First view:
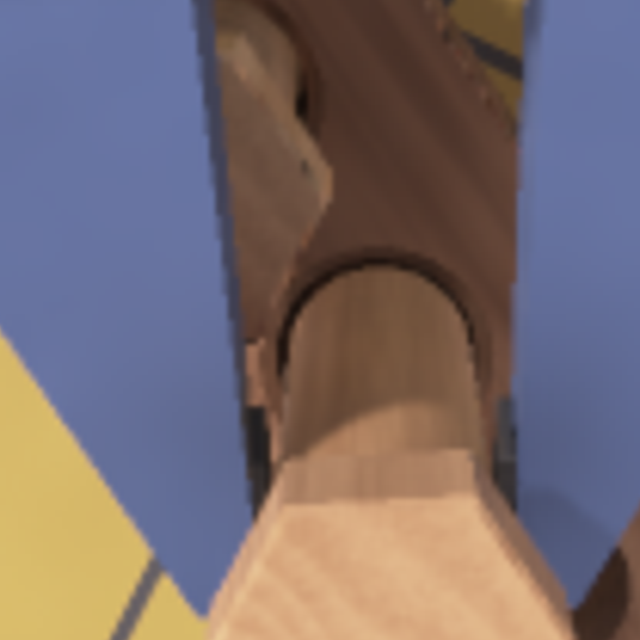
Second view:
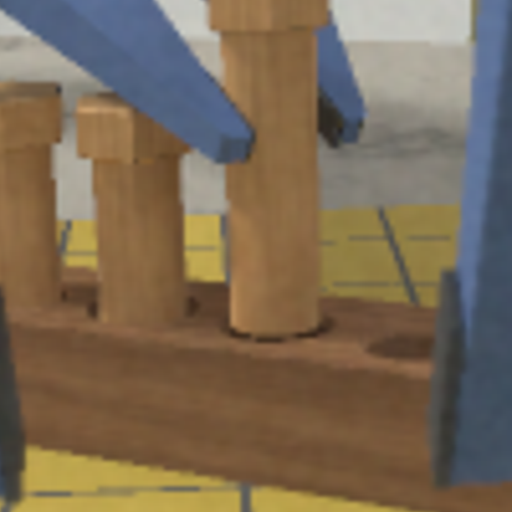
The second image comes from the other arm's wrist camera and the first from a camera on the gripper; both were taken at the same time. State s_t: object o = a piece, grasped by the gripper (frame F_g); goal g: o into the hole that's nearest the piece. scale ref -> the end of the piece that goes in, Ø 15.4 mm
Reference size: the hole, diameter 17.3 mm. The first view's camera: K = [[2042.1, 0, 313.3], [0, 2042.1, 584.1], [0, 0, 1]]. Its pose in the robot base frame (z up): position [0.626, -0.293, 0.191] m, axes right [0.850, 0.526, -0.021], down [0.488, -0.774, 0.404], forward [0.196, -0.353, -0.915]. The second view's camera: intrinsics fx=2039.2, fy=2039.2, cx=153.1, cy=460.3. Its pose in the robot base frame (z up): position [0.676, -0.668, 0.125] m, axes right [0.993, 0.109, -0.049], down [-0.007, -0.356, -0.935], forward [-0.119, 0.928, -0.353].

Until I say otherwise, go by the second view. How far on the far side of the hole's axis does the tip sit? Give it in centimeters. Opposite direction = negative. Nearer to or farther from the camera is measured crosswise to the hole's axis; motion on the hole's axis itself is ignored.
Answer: +0.1
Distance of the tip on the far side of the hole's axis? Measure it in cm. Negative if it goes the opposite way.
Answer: +0.1
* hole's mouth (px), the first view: (376, 361)
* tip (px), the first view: (379, 355)
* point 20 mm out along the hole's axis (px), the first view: (378, 441)
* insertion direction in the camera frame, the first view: [0.02, -0.40, 0.91]
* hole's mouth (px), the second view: (276, 324)
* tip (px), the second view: (276, 322)
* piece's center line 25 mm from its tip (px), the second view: (272, 177)
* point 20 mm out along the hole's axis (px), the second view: (273, 208)
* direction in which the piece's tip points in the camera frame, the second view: [0.05, 0.93, 0.35]
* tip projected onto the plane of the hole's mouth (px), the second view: (276, 323)
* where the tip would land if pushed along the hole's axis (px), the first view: (379, 354)
